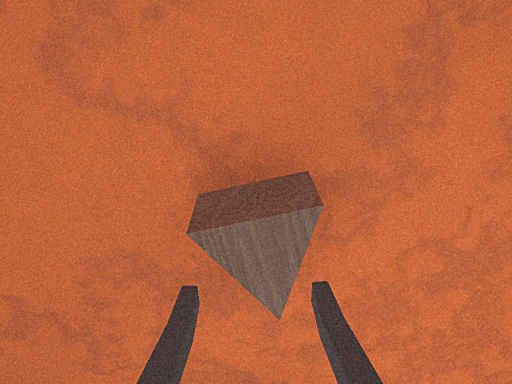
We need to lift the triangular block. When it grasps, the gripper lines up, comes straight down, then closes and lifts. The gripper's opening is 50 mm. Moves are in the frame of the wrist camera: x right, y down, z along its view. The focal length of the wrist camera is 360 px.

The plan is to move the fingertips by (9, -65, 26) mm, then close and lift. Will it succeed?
No.

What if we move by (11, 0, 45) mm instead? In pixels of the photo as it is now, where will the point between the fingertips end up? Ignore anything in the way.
(273, 271)

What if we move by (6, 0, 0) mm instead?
(269, 294)

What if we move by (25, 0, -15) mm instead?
(316, 304)

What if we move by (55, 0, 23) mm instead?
(364, 281)
